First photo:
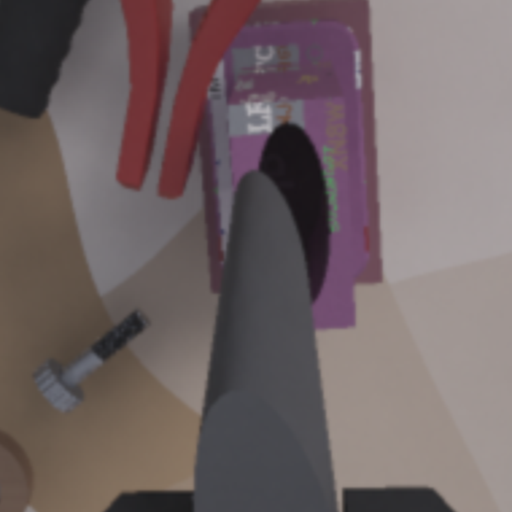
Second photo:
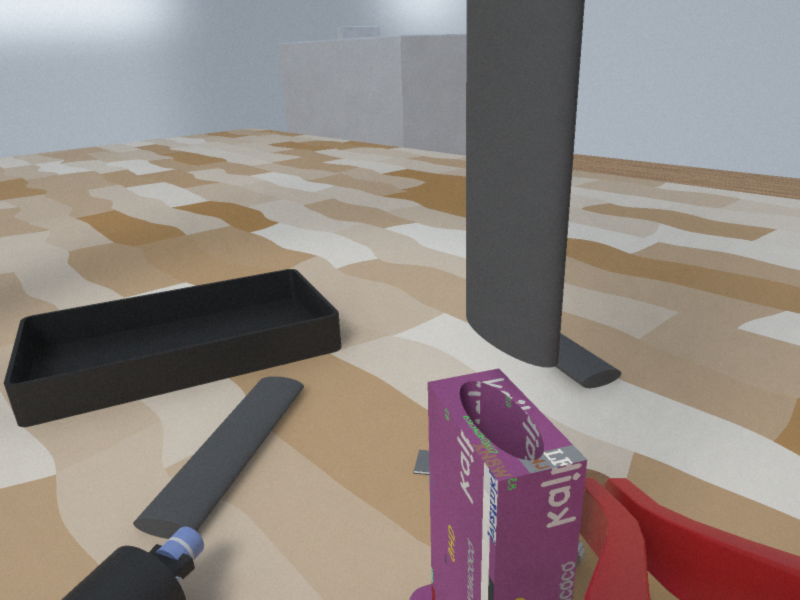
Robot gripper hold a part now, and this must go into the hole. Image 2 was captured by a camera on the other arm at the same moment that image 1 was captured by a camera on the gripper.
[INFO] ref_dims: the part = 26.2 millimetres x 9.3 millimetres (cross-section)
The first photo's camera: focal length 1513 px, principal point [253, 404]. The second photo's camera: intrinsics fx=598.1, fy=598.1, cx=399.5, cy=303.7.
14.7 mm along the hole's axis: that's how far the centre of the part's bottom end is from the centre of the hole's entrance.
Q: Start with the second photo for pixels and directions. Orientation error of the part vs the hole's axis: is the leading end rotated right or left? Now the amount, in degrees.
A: right, 0.3°
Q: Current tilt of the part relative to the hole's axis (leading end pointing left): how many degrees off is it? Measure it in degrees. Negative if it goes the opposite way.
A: -0.3
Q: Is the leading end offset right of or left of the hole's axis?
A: right
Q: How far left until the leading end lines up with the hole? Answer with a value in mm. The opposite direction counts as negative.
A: 1.3
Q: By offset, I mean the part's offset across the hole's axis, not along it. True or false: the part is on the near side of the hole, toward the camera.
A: False
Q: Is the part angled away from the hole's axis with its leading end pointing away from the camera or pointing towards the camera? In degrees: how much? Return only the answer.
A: away, 1.3°
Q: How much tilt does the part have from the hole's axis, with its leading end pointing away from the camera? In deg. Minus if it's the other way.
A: 1.3
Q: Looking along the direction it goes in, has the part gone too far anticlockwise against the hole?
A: Yes
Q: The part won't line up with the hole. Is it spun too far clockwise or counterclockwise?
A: It's spun 7.9° too far counterclockwise.
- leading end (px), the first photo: [270, 265]
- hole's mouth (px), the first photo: [293, 218]
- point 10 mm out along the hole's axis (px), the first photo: [293, 231]
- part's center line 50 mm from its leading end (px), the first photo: [272, 356]
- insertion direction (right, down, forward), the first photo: [0.02, -0.29, 0.96]
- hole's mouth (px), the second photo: [498, 416]
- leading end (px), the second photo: [508, 335]
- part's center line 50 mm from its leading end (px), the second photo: [518, 42]
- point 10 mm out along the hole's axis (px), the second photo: [500, 369]
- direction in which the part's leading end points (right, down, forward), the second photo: [0.04, 0.91, 0.41]
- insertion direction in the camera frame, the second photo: [0.04, 0.92, 0.39]
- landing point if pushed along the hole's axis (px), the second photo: [505, 403]
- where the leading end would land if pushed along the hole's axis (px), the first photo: [272, 244]
